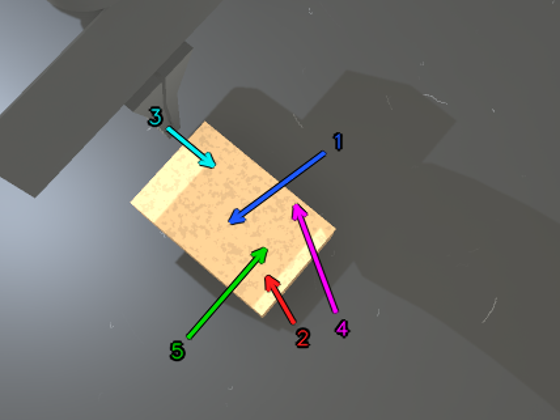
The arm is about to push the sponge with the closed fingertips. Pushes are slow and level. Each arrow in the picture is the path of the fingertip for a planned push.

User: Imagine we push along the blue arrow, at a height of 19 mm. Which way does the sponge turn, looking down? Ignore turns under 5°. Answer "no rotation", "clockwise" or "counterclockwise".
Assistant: no rotation

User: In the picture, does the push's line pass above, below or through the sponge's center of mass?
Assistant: Through it

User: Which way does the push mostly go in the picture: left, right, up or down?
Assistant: left

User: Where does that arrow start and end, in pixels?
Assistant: From (323, 153) to (231, 221)
